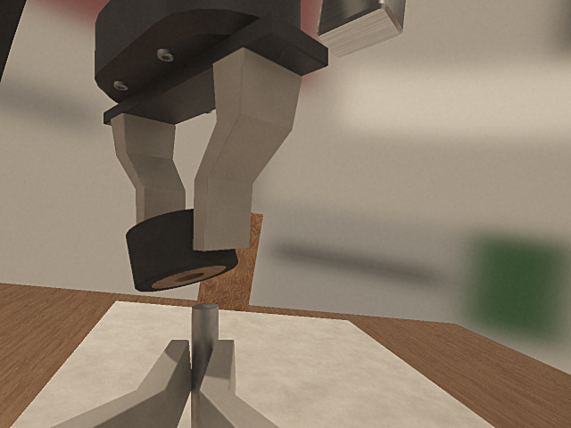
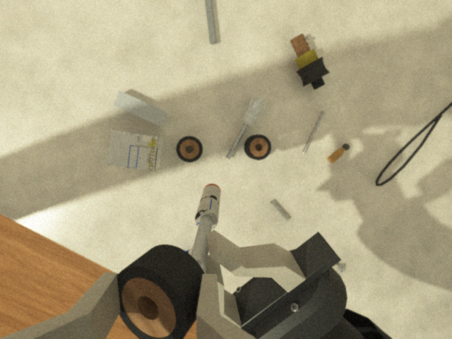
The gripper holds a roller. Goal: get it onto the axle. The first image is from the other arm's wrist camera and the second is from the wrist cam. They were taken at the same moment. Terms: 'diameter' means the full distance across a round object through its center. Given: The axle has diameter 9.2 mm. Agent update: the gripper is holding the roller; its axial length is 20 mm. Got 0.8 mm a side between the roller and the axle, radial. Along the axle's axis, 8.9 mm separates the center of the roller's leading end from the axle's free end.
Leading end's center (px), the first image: (189, 277)
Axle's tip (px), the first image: (205, 306)
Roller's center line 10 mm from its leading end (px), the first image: (183, 251)
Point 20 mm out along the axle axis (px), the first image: (205, 248)
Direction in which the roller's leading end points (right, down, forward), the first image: [0.29, 0.92, -0.26]
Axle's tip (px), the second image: (196, 268)
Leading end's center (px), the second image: (174, 279)
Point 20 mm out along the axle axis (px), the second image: (191, 295)
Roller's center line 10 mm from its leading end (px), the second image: (161, 293)
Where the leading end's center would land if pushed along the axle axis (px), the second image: (178, 268)
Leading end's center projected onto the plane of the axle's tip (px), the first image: (189, 302)
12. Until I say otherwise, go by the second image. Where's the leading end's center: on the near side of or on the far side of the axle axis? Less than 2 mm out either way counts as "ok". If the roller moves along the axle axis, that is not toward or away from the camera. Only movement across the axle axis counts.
Far side
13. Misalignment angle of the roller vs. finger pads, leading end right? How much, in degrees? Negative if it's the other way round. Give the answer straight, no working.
22
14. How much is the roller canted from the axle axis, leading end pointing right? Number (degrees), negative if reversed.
21
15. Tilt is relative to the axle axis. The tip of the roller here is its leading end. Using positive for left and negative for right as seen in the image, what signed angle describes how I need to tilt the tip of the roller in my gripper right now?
21°
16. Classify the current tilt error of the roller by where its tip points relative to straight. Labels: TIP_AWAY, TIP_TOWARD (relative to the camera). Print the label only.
TIP_TOWARD
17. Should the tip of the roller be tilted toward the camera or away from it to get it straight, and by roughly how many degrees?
Away from the camera, 7°
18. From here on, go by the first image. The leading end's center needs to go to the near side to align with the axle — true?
Yes
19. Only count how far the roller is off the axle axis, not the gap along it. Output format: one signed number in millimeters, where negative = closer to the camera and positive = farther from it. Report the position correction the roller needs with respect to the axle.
-8
